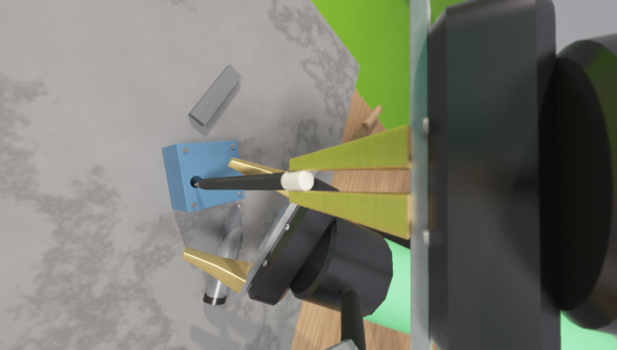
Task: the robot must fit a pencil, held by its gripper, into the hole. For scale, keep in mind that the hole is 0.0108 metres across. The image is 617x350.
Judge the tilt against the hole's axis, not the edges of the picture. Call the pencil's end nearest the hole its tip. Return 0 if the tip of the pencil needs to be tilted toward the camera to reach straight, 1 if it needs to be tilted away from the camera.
0
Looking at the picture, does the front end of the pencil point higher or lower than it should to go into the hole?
lower
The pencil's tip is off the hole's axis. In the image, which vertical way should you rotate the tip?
Up
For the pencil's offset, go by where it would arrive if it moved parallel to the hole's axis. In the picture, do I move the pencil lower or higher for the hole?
Move it higher in the picture.
